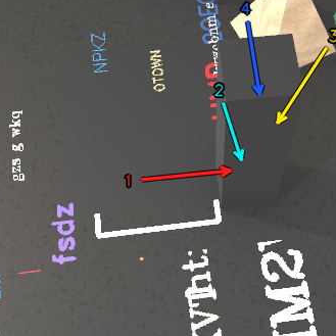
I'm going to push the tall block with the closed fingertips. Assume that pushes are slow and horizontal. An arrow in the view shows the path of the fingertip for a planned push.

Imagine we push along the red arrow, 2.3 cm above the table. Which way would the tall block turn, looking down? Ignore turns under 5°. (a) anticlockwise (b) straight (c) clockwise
b
